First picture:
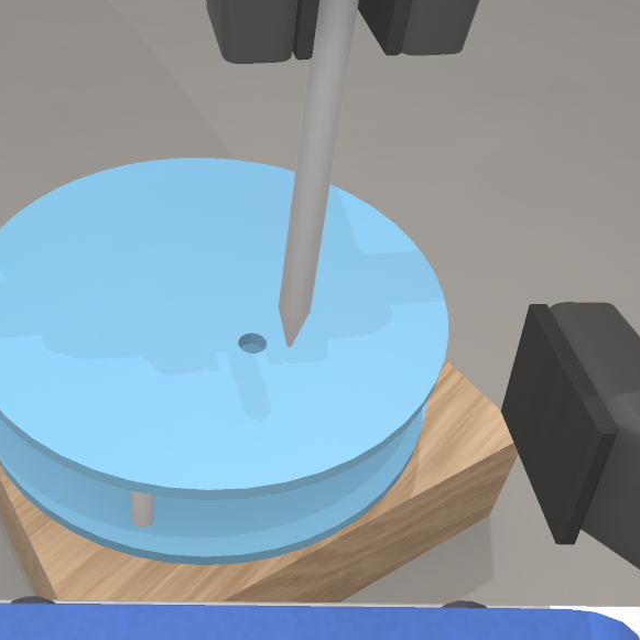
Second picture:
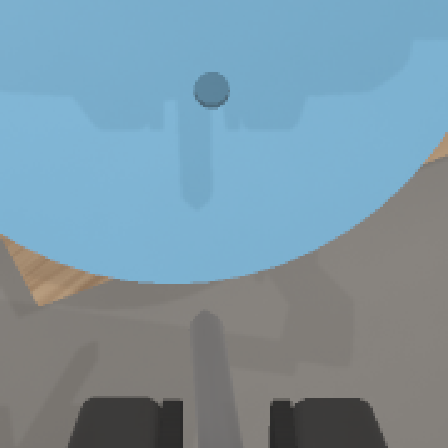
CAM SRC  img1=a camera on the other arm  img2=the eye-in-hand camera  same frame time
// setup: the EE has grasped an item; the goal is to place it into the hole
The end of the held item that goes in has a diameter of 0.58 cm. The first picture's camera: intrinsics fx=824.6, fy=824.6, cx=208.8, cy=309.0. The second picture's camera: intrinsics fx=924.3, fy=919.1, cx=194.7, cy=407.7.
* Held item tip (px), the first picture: [289, 345]
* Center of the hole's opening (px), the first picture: [252, 343]
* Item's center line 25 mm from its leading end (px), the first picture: [305, 228]
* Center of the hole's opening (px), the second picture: [211, 90]
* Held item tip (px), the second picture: [204, 311]
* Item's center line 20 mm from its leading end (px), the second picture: [209, 354]
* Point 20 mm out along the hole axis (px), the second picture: [212, 119]
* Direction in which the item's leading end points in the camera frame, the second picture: [-0.03, -0.44, 0.90]
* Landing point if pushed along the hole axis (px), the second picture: [204, 244]
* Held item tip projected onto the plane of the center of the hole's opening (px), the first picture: [274, 448]
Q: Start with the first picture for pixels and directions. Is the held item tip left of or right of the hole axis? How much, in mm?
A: 7.5 mm right
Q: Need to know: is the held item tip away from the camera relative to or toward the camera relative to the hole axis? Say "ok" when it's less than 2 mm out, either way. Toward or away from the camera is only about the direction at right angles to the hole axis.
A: Toward
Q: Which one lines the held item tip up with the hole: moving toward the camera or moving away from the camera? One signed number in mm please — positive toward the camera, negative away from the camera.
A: -30.1
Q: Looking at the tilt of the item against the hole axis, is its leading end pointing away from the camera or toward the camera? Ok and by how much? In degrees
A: 6.8° toward
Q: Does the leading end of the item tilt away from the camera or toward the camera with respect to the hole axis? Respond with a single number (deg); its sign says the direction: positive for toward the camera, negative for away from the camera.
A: 6.8
